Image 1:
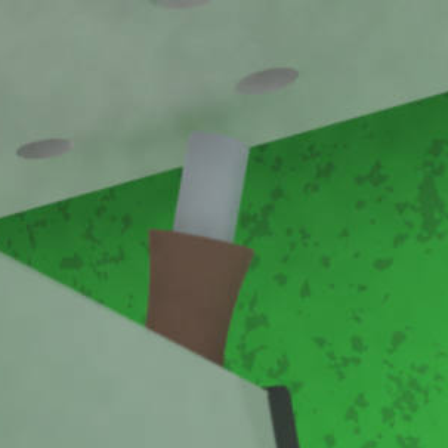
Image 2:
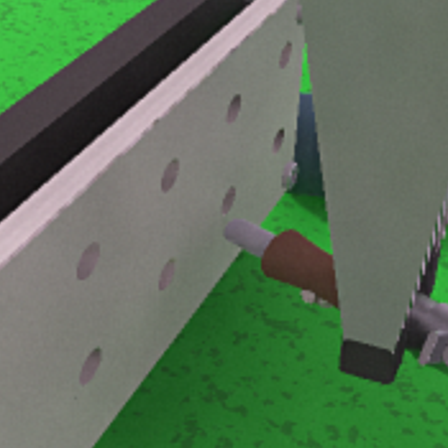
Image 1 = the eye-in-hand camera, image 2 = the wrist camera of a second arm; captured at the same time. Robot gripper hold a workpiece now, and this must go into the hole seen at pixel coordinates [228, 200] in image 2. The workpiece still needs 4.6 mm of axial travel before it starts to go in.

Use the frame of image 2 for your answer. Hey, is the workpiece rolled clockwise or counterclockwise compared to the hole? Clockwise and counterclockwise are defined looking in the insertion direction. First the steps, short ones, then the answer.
Across its tip, its midline runs from [230, 241] to [239, 217]
Matched to the hole, that would run from [234, 240] to [235, 218]
So it's rolled about 24° clockwise
Answer: clockwise
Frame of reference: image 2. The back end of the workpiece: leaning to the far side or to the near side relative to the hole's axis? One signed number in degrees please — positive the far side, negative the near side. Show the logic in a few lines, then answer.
If it were straight, the workpiece would be seen about 73° from end-on
It's seen about 56° from end-on
Its back end leans 73 - 56 = 17° to the near side, so its tip points to the far side
Answer: -17
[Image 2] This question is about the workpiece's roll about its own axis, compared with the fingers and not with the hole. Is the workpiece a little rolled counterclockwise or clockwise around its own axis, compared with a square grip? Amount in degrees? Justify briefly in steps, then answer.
Across its tip, its midline runs from [230, 241] to [239, 217]
Square in the fingers, that would run from [234, 240] to [235, 218]
So it's rolled about 26° clockwise
Answer: 26° clockwise
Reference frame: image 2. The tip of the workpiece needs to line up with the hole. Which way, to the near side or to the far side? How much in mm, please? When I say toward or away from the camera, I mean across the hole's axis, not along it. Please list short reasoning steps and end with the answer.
Image 2: tip at [235, 229], hole at [228, 200]
Image 1: tip at [219, 139], hole at [266, 81]
Let g be the gap along the axis, d the offset away from image 2's camera, and s the offset downward in image 2
s ≈ 5.5 mm
In image 2 it looks 2.7 mm out along the axis: 0.96 g + 0.3 d = 2.7
In image 1 it looks -7.0 mm across the axis (right is positive): 0.95 d - 0.3 s = -7.0
Solving: g = 4.6 mm, d = -5.6 mm
Answer: 5.6 mm to the far side
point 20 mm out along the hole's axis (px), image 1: [295, 245]
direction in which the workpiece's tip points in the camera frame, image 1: [0.18, -0.98, -0.04]
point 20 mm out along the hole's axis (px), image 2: [320, 222]
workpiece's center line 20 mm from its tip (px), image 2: [311, 269]
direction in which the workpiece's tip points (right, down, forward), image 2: [-0.72, -0.41, 0.56]
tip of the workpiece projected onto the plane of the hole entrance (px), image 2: [214, 224]
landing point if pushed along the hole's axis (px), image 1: [213, 104]
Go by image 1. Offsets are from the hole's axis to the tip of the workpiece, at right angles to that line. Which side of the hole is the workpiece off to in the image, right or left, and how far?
Left, 6.8 mm
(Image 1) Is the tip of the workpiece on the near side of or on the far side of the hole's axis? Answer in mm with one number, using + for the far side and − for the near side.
3.8
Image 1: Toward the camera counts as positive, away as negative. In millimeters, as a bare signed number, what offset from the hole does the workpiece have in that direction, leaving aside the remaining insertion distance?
-3.8
